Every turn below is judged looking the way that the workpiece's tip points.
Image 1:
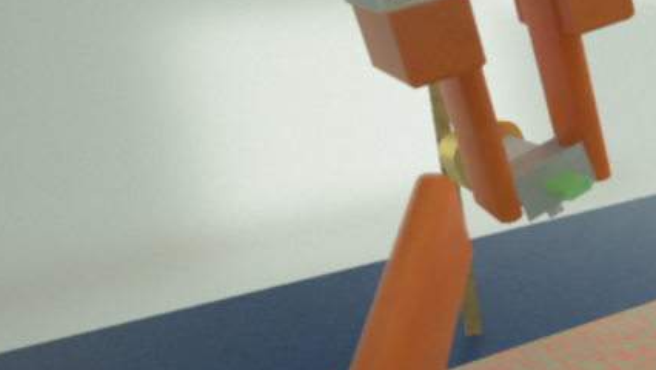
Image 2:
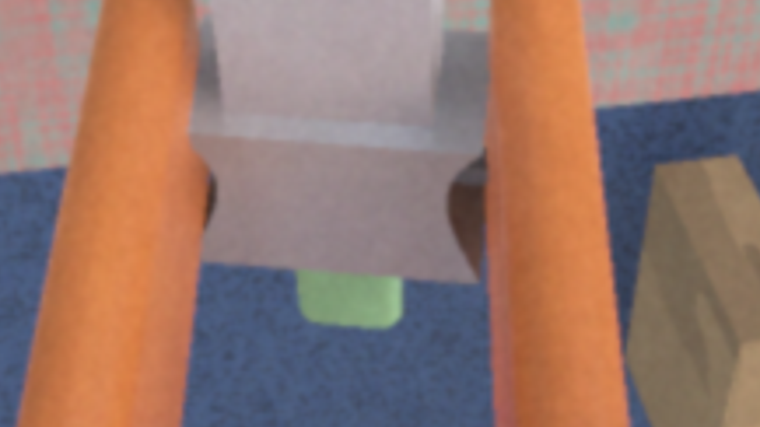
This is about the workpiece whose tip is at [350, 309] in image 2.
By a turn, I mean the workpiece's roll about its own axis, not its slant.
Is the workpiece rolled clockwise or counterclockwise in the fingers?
Clockwise
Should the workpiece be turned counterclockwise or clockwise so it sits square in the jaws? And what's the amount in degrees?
7° counterclockwise
